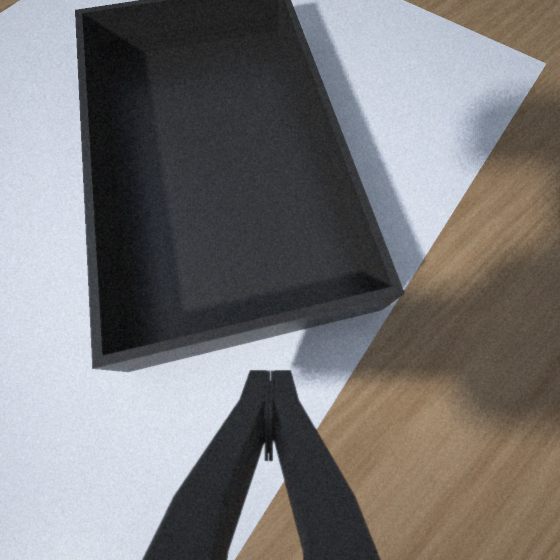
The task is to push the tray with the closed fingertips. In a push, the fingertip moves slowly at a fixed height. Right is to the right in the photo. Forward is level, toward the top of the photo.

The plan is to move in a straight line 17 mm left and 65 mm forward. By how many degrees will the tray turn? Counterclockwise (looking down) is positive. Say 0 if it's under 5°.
0
